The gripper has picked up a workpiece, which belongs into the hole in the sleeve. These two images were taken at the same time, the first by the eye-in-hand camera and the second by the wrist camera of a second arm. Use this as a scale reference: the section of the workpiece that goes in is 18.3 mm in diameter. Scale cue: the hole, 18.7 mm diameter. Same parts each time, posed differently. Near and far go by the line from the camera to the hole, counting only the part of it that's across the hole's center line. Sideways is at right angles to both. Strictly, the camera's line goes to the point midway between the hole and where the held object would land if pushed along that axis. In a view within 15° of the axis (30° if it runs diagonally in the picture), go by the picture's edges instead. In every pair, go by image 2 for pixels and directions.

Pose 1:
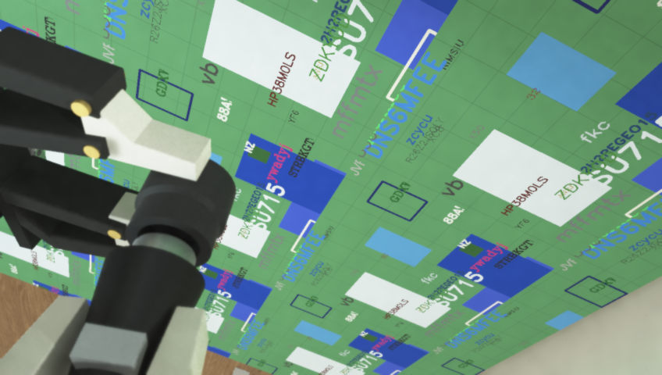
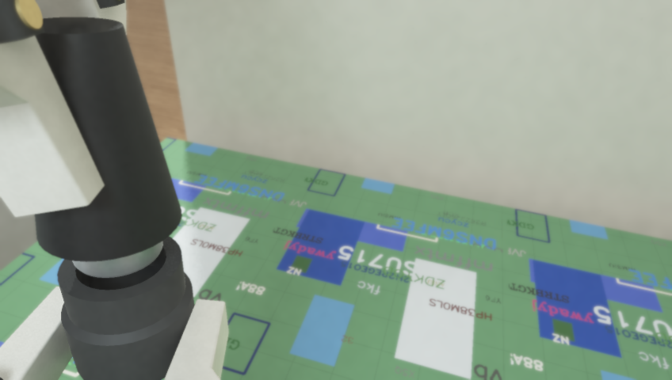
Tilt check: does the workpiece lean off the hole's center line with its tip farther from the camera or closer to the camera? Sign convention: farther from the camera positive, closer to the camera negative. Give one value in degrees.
0
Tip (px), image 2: (119, 251)

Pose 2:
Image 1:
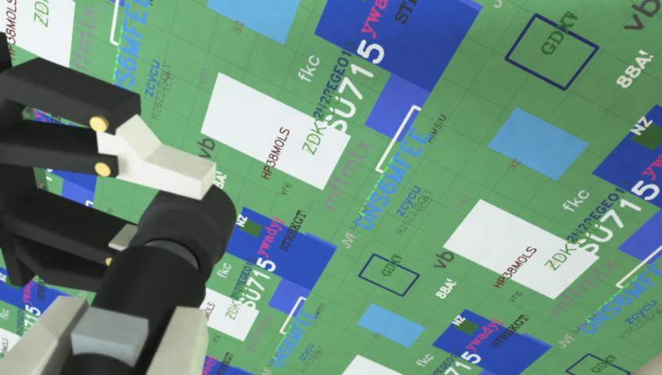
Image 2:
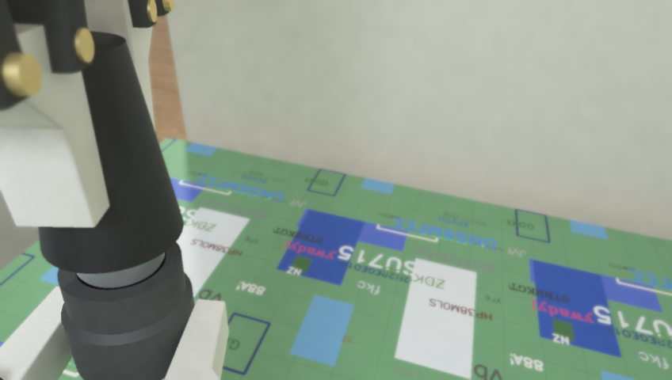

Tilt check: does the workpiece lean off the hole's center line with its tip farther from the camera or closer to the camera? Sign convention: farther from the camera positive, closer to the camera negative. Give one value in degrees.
1

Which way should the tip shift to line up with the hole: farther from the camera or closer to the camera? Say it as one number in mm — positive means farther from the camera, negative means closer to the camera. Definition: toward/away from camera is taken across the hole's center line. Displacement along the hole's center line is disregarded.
0
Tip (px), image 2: (122, 260)

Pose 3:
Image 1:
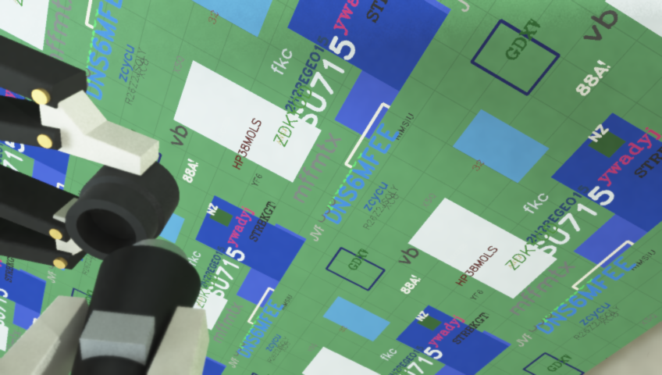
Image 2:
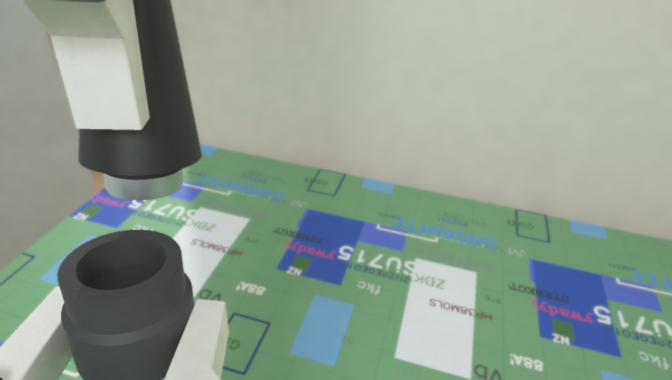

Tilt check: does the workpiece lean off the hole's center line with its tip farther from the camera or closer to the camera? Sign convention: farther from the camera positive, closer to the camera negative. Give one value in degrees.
-6

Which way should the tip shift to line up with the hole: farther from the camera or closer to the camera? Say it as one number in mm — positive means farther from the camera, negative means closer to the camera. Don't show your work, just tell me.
-18
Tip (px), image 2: (145, 186)

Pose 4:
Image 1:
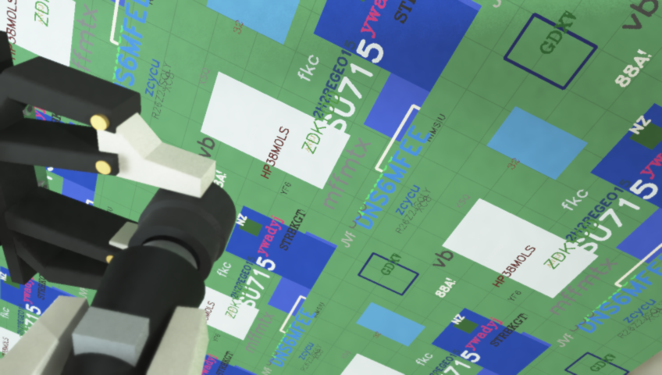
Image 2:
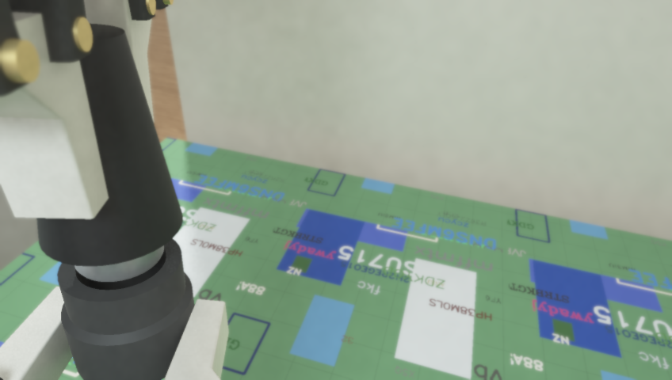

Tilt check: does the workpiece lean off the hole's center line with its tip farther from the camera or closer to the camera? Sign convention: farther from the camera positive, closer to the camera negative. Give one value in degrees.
0

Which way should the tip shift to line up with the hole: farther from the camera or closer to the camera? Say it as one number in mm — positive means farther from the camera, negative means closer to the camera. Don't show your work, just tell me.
0
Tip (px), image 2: (121, 255)

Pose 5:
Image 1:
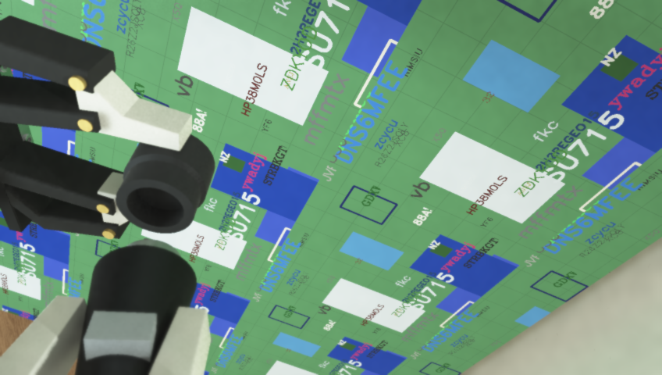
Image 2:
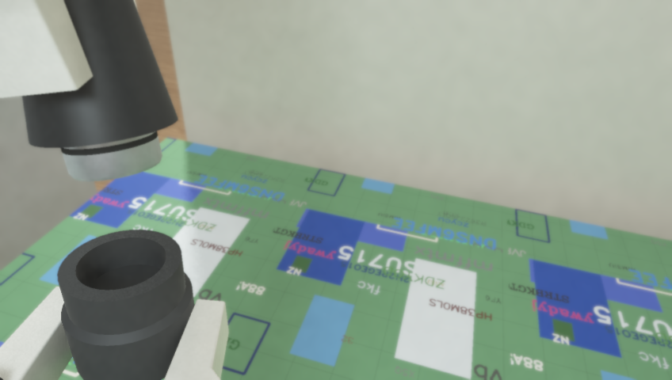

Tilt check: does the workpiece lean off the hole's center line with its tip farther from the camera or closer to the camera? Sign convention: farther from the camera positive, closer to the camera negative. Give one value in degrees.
-11

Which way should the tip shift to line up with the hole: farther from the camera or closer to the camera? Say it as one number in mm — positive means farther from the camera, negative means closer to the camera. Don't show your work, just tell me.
-5
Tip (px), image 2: (118, 166)
